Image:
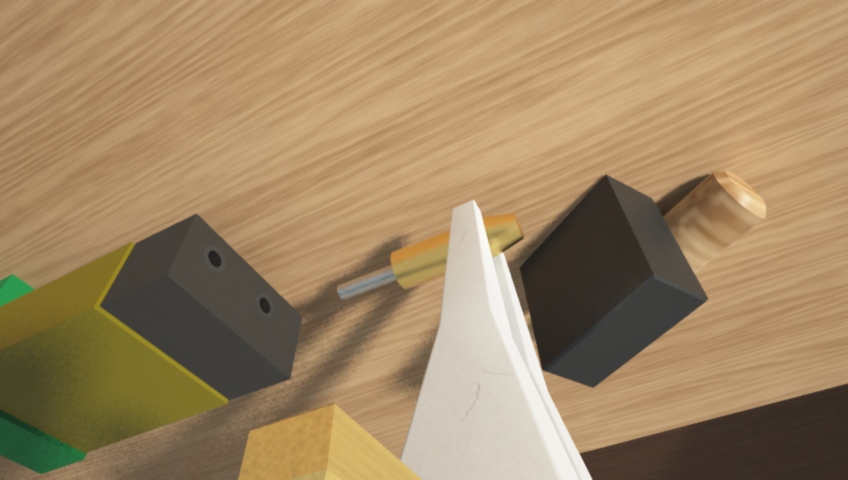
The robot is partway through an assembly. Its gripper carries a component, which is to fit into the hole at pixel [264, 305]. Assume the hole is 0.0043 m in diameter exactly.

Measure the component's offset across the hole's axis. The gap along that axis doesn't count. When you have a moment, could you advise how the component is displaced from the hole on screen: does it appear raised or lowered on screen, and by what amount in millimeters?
Lowered, 4.2 mm
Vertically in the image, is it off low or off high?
Low
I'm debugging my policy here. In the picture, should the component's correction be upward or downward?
Upward
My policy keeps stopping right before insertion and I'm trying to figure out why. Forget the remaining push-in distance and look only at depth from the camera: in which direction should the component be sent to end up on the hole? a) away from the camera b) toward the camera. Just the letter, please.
b
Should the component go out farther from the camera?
No
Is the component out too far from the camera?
Yes
